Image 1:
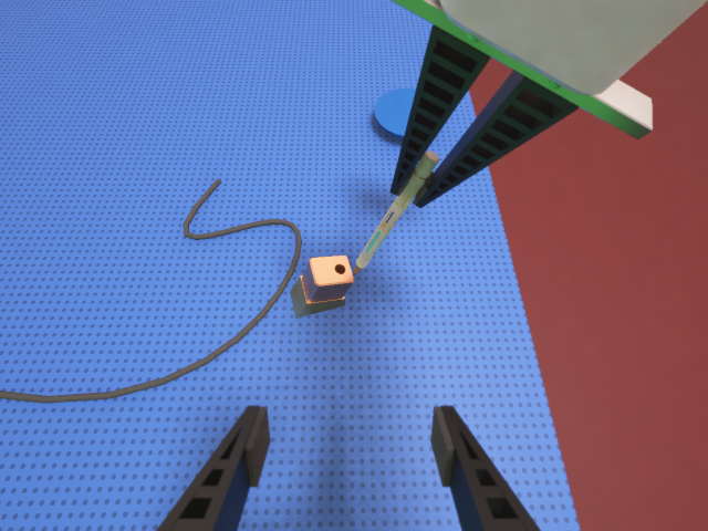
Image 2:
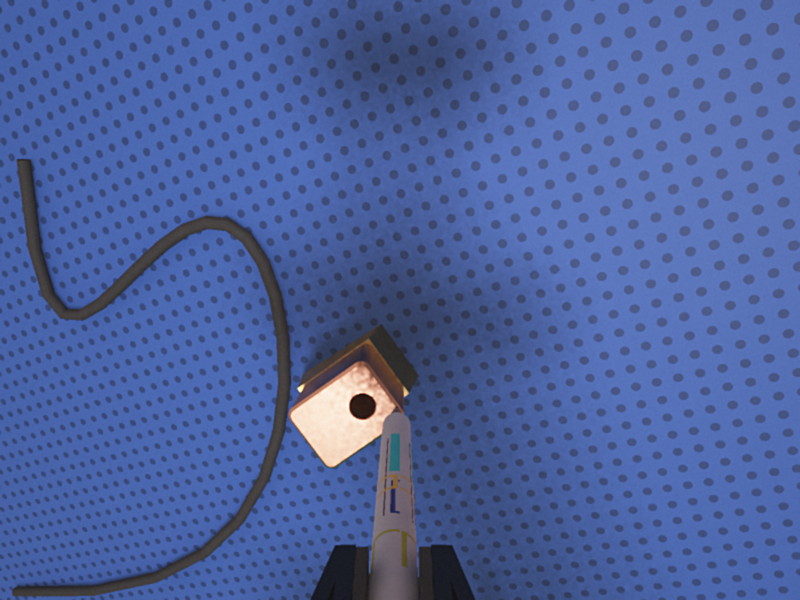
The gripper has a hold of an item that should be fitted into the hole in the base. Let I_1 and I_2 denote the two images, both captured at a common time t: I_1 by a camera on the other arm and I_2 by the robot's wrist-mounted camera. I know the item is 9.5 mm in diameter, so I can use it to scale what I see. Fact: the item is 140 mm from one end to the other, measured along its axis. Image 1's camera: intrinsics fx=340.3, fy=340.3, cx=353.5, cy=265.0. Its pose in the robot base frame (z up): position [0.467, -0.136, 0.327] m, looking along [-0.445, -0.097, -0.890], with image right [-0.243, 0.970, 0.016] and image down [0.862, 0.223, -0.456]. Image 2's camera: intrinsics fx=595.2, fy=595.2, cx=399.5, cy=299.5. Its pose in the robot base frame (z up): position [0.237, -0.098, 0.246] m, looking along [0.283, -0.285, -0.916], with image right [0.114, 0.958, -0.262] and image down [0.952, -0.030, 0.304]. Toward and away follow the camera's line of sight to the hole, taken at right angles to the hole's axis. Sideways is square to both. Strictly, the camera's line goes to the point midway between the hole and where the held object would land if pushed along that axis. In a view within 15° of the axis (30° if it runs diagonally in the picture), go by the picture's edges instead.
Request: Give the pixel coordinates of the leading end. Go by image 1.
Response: [353, 275]
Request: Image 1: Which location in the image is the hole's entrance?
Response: [340, 269]
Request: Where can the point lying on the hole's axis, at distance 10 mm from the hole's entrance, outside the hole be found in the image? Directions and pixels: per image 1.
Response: [343, 263]
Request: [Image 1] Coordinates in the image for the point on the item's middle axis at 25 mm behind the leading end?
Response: [362, 260]
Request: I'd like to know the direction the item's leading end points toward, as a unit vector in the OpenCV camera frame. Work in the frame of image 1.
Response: [-0.32, 0.51, 0.80]
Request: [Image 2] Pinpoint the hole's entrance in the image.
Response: [362, 406]
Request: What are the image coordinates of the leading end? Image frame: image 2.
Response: [396, 407]
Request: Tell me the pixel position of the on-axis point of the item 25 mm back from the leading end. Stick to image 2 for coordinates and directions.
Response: [396, 429]
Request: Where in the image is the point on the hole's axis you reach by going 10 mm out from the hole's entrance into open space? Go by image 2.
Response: [360, 415]
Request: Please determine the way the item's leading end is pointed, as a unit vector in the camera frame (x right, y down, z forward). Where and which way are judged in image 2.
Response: [0.00, -0.13, 0.99]
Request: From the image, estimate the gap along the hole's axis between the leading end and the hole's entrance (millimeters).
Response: 0.2
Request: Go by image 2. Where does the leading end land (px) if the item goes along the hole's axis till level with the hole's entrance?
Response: [396, 406]
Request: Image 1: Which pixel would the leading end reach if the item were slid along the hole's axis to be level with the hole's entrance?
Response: [353, 275]
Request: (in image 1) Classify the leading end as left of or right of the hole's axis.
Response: Right
